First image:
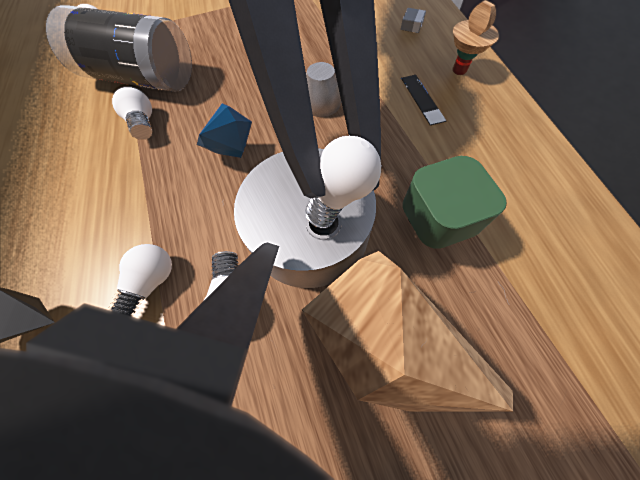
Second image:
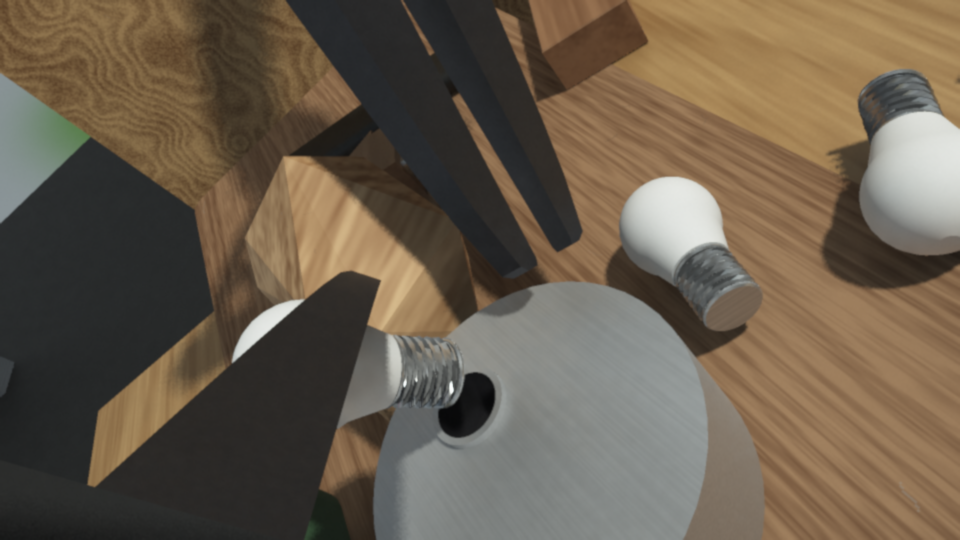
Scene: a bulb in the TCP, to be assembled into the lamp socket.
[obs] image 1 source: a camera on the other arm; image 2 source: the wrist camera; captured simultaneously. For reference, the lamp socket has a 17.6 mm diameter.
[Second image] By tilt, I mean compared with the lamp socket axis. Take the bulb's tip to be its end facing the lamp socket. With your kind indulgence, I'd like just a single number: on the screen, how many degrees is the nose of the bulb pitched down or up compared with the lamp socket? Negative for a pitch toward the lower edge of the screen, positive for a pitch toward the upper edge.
+28°

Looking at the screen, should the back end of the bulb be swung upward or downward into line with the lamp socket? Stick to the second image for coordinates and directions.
upward

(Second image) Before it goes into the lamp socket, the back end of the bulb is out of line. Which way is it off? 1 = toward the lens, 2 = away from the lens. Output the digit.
2

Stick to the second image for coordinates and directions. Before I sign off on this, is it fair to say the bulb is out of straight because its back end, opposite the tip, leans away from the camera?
Yes

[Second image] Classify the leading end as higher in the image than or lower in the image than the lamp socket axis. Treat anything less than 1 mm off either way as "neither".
Higher

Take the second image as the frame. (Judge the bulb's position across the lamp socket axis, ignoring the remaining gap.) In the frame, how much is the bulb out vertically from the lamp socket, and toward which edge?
3.5 mm, toward the top edge

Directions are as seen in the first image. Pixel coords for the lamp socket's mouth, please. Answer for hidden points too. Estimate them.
(323, 222)

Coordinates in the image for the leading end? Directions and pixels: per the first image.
(318, 216)

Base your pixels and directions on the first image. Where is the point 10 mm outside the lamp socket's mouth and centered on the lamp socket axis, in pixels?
(323, 213)

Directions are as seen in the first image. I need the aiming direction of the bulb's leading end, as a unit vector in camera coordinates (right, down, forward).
[-0.41, 0.57, 0.71]

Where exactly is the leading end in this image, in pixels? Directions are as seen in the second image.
(447, 372)

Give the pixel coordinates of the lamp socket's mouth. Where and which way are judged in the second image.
(466, 404)

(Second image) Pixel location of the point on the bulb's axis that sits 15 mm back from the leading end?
(391, 371)

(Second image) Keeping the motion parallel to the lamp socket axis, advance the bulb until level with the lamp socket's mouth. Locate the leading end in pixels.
(473, 392)

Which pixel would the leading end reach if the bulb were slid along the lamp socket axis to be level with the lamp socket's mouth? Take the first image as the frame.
(319, 225)

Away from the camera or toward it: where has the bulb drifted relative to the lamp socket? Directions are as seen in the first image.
Toward it

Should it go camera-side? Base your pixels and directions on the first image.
No.
